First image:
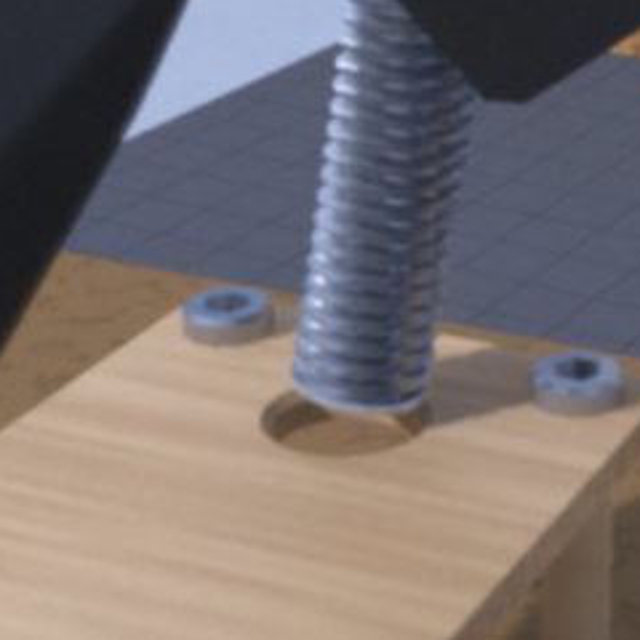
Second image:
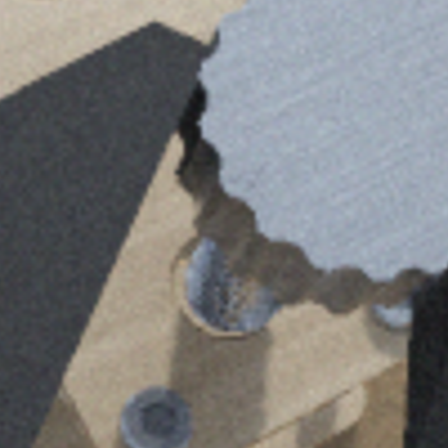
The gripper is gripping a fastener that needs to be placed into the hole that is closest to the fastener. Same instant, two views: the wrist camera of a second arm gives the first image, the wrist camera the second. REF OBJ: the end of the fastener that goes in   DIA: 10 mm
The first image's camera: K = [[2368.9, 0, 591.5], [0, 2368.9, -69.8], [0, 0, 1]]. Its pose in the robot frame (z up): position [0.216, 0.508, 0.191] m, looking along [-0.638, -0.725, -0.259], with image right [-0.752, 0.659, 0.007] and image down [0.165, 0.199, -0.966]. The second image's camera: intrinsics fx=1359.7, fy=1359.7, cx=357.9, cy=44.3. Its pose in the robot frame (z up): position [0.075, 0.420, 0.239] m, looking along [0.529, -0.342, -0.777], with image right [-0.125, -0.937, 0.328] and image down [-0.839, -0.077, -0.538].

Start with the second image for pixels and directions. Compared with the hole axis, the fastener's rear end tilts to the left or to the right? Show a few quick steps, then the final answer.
Tip at [232, 286]
30 mm back along its center line: [308, 189]
If it were straight, that would be at [326, 140]
The difference has a component of 15.9 px to the left
At about 11.97 px/mm, that's 15.9 / 11.97 = 1.3 mm
Its rear end leans asin(1.3 / 30) = 2° that way, so its tip points to the right
So: left

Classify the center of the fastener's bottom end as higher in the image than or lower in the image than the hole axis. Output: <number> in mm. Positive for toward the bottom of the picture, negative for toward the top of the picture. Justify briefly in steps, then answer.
Tip at [232, 286], hole at [227, 284]
Gap along the axis ≈ 1.8 mm
Pushed straight in, it lands at [227, 294]
Its miss has a component of 10.0 px toward the bottom of the picture
Scale that way ≈ 9.25 px/mm
Offset = 10.0 / 9.25 = 1.1 mm
So: 1.1

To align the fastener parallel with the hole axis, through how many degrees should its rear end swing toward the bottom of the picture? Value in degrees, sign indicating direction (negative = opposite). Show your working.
Tip at [232, 286]
30 mm back along its center line: [308, 189]
If it were straight, that would be at [326, 140]
The difference has a component of 50.2 px toward the bottom of the picture
At about 10.8 px/mm, that's 50.2 / 10.8 = 4.6 mm
Its rear end leans asin(4.6 / 30) = 9° that way, so its tip points toward the top of the picture
So: -9
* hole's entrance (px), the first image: [346, 416]
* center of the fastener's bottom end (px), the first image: [359, 388]
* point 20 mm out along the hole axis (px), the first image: [340, 146]
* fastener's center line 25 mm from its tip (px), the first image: [410, 47]
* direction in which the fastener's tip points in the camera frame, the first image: [-0.16, 0.96, 0.21]
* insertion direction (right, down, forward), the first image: [-0.01, 0.97, 0.26]
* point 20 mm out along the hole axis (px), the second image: [284, 193]
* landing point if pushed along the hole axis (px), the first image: [359, 412]

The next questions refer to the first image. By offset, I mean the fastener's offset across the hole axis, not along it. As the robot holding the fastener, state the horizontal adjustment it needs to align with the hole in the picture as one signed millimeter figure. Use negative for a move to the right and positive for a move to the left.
+0.9 mm

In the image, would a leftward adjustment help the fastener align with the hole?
Yes
